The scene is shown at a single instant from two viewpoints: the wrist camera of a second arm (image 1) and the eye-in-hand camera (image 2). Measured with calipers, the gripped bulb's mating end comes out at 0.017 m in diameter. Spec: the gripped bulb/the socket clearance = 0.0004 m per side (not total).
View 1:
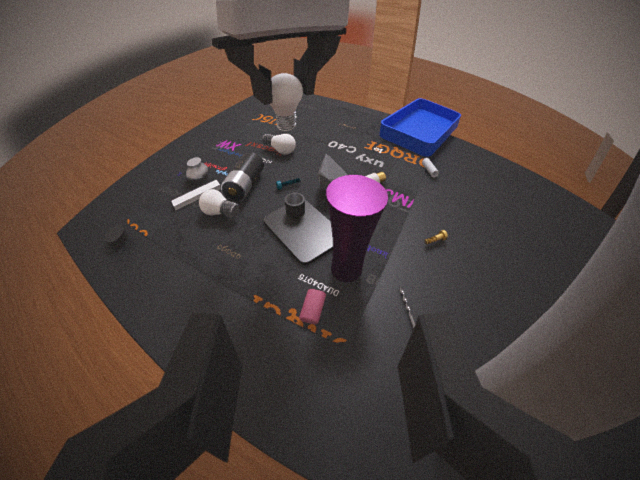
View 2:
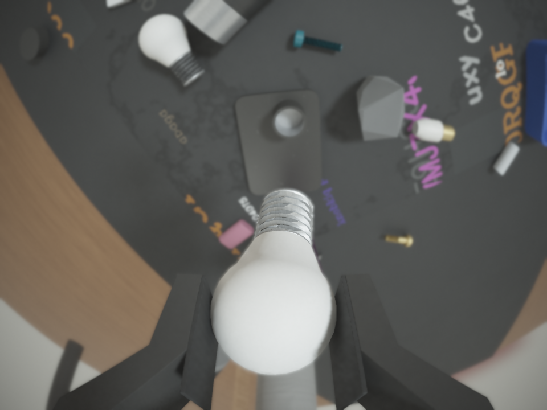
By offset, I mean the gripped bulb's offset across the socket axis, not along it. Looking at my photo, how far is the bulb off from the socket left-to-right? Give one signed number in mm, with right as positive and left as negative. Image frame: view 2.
-3.7 mm
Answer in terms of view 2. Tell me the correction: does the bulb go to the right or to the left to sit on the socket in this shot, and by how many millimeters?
To the right, 3.7 millimeters
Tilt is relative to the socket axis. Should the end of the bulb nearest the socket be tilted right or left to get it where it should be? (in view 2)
left
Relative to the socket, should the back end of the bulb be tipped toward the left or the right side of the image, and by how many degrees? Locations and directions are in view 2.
Toward the right side, 7 degrees
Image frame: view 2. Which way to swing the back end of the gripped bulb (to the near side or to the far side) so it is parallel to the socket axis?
near side
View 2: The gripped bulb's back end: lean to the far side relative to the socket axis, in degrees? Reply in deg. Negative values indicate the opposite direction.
10
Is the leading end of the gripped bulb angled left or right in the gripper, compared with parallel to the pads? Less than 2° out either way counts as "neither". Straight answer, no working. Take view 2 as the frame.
right
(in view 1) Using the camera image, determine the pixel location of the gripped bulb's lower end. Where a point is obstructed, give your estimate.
(286, 125)
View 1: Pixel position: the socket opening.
(294, 199)
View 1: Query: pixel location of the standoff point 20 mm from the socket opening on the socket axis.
(293, 184)
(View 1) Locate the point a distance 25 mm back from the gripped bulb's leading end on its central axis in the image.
(284, 102)
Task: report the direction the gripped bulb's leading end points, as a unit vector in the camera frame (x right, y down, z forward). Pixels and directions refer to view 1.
[-0.02, 0.48, 0.88]
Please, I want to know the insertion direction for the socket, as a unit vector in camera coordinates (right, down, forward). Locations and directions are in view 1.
[-0.01, 0.64, 0.76]
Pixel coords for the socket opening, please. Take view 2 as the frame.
(289, 122)
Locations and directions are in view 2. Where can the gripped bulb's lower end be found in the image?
(287, 207)
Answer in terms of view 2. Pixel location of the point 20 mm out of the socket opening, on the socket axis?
(291, 133)
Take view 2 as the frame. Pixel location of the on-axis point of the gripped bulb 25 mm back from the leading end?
(278, 275)
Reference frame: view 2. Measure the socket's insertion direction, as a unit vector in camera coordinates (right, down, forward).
[0.02, -0.57, 0.82]
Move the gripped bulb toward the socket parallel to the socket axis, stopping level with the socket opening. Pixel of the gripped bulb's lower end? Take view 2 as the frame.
(283, 122)
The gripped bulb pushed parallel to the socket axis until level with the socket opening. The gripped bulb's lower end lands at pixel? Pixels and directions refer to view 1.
(291, 200)
